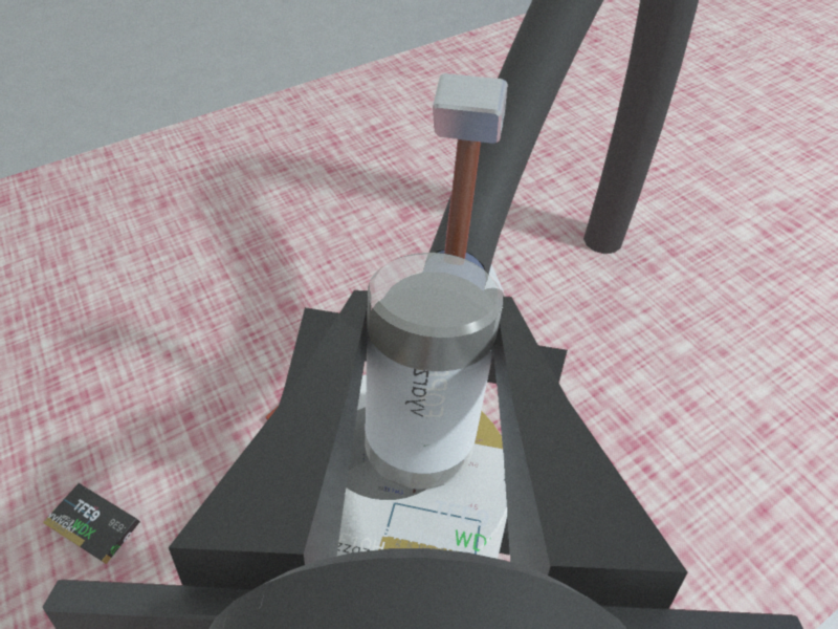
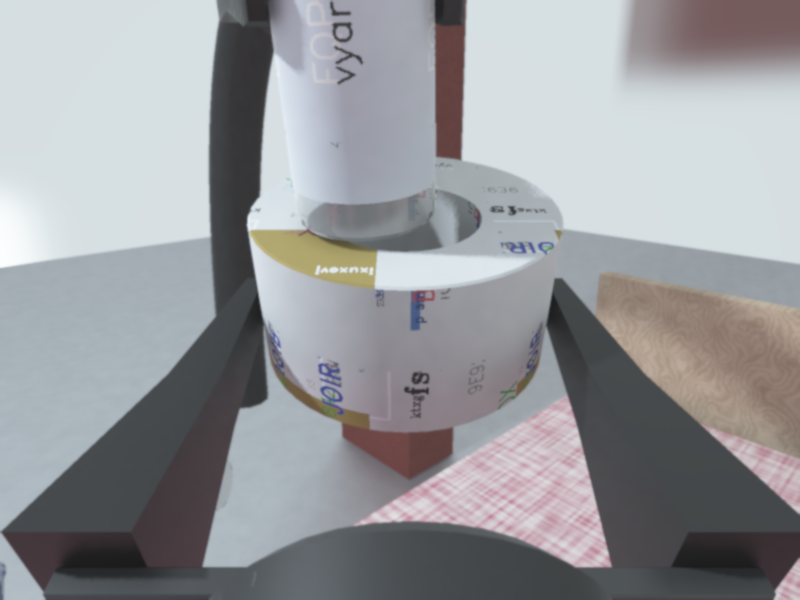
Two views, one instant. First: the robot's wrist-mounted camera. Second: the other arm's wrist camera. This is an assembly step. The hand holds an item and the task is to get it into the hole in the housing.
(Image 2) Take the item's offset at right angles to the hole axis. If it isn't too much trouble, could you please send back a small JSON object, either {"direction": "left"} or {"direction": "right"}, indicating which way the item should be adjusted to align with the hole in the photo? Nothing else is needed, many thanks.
{"direction": "right"}
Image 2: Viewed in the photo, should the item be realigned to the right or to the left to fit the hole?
Right
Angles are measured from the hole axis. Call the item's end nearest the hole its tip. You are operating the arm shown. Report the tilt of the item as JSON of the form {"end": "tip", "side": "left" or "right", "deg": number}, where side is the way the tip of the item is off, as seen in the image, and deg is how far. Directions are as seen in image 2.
{"end": "tip", "side": "right", "deg": 2}
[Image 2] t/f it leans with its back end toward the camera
false
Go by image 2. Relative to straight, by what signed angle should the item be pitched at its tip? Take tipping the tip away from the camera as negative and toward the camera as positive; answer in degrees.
-3°
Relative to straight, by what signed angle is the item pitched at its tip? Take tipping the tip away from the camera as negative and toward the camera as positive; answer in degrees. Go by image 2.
+3°
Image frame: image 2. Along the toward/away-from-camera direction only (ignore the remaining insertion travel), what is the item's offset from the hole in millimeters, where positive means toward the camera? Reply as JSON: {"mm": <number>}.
{"mm": 3}
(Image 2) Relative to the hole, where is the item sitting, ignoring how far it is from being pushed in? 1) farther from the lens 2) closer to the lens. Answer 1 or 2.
2
